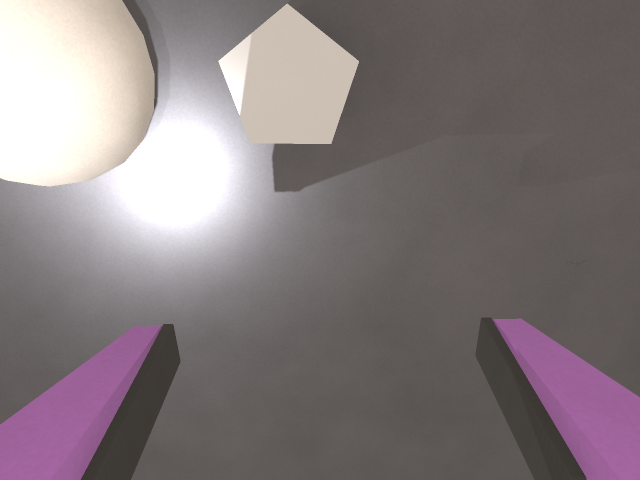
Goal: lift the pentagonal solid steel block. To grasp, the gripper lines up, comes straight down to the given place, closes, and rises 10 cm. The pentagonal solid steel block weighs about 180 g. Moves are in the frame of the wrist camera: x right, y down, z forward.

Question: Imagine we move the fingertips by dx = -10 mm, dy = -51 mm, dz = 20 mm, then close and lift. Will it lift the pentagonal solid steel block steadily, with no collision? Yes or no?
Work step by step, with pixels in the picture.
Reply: Open fingertips: (163, 137) and (412, 131)
Their height above the table: 25 mm
Way in: clear.
The fingers overlap it by 4 mm from their tips.
Width at the pads: 24 mm
Once gripped, the pads press on it about 20° from head-on.
Weight: about 180 g
Center of mass: (292, 79), 12 mm horizontally from the middle of where it's gripped
The pads can hold that.
Answer: Yes
